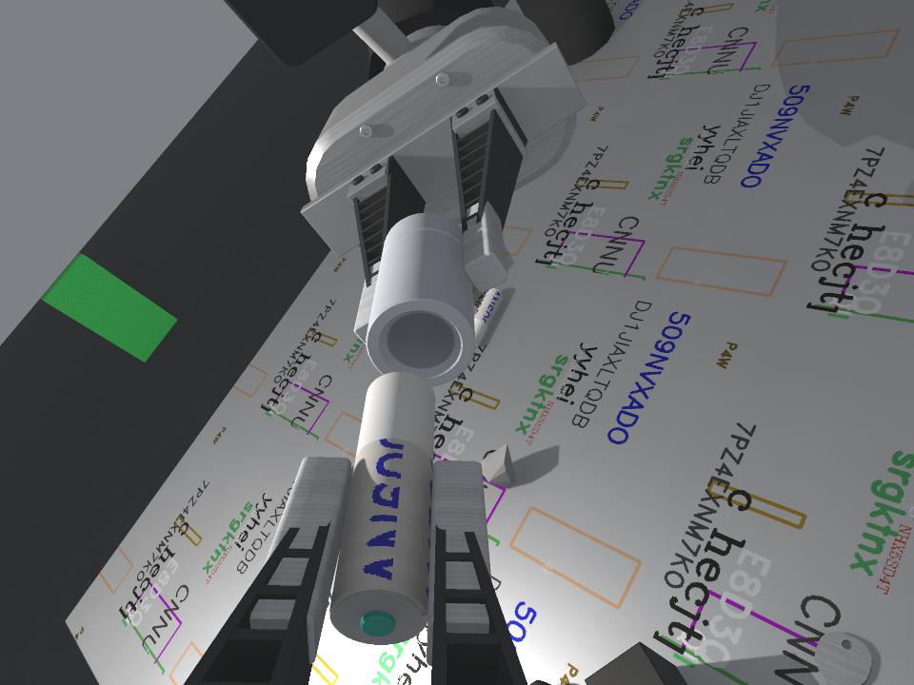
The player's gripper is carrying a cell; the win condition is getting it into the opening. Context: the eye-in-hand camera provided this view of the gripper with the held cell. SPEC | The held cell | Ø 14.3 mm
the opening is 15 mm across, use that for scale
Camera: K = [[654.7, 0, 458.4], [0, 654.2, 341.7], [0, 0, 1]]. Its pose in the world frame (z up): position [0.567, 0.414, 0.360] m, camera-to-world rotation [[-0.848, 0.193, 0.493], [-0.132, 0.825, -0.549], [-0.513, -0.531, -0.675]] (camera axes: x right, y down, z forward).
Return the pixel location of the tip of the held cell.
[401, 398]

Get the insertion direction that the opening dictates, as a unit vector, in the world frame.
[0.30, -0.92, -0.25]

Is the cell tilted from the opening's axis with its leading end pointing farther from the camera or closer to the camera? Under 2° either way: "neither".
neither

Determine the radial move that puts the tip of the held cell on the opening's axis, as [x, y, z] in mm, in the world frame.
[-5.2, -2.2, 1.9]

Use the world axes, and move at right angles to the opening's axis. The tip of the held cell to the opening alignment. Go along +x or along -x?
-x

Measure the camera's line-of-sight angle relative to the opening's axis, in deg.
35.2°

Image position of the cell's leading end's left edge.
[366, 395]

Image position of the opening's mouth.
[420, 345]

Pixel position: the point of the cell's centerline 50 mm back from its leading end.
[378, 619]

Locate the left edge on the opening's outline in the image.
[386, 342]

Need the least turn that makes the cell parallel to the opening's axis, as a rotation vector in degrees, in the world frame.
[0, 0, 0]

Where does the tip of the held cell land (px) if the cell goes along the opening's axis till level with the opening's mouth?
[404, 362]

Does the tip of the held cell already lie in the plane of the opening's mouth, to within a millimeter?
No

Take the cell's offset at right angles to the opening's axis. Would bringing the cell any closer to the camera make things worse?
No

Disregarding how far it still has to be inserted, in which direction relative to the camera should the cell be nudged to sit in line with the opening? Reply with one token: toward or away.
toward
